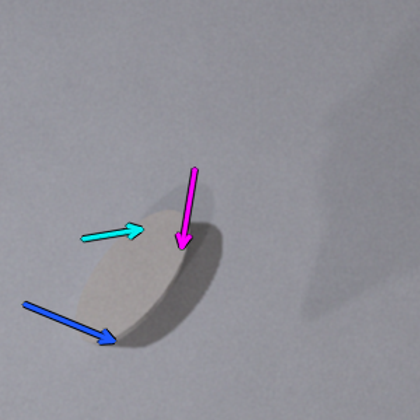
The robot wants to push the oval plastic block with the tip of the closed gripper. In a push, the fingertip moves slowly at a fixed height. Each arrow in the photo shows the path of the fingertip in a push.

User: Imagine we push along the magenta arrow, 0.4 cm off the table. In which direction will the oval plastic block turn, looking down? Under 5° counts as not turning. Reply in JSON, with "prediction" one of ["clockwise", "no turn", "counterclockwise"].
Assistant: {"prediction": "clockwise"}
